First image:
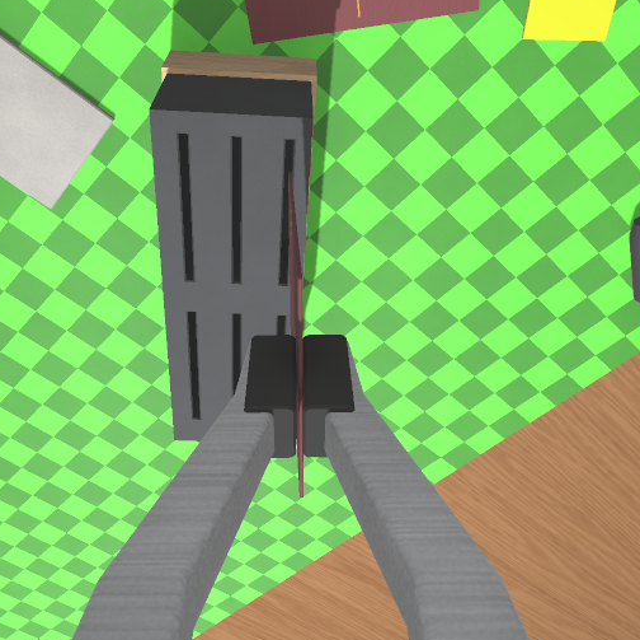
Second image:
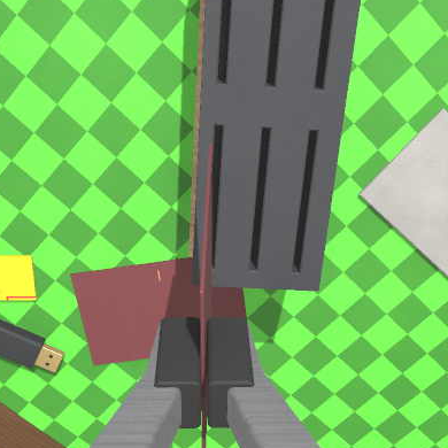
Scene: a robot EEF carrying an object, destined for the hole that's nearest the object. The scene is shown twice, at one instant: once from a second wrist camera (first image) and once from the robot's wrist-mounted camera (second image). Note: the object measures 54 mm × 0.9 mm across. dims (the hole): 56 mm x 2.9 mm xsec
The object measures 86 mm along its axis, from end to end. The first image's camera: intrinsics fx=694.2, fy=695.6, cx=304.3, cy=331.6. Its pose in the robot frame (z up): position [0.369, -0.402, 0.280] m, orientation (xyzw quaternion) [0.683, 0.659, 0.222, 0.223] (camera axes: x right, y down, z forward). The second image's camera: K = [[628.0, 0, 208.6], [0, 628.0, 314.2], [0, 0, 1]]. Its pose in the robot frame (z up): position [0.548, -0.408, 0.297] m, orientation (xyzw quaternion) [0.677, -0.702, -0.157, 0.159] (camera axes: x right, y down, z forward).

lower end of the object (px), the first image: (290, 255)
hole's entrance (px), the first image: (286, 217)
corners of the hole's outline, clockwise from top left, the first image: (285, 139), (294, 140), (287, 284), (279, 284)
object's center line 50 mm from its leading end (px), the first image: (295, 323)
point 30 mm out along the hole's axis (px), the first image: (285, 261)
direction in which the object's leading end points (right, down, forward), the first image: [-0.04, -0.45, 0.89]
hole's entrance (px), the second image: (214, 201)
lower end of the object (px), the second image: (210, 218)
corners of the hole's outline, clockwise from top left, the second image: (214, 125), (223, 126), (213, 269), (206, 268)
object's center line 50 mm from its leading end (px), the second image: (206, 300)
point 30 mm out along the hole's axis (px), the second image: (215, 225)
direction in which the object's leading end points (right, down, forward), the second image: [0.02, -0.59, 0.81]
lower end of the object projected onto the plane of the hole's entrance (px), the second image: (209, 198)
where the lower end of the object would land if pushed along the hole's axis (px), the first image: (291, 219)
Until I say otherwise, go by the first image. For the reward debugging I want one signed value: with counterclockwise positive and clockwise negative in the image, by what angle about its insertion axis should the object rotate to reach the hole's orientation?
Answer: -3°
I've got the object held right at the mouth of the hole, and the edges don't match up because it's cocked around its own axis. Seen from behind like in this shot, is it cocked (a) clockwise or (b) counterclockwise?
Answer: b
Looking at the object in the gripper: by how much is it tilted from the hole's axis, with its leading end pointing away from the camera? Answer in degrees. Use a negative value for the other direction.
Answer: 10
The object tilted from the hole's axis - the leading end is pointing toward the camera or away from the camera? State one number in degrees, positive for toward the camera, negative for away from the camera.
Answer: -10
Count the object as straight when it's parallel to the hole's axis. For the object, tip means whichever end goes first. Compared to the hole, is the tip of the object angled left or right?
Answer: Left.
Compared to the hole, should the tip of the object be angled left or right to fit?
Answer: Right.
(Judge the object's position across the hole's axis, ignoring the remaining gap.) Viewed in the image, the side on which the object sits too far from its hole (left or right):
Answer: Right
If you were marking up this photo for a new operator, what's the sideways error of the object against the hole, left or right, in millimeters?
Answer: Right, 2 mm
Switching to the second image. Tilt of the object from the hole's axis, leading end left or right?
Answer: right
